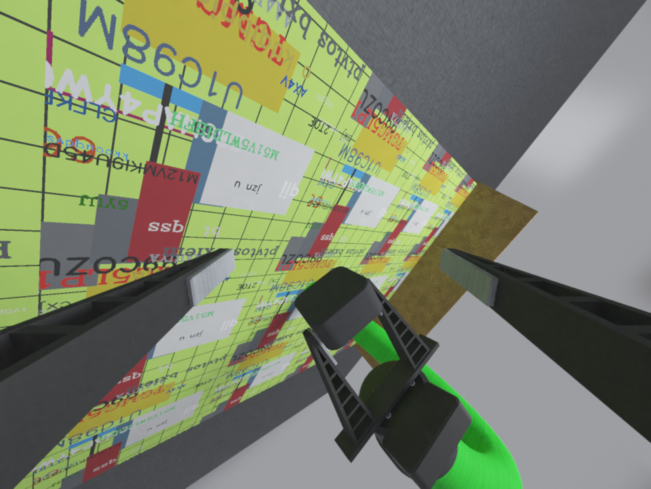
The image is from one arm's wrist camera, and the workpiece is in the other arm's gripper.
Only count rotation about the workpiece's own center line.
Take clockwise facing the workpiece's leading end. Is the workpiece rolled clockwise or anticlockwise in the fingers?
Clockwise
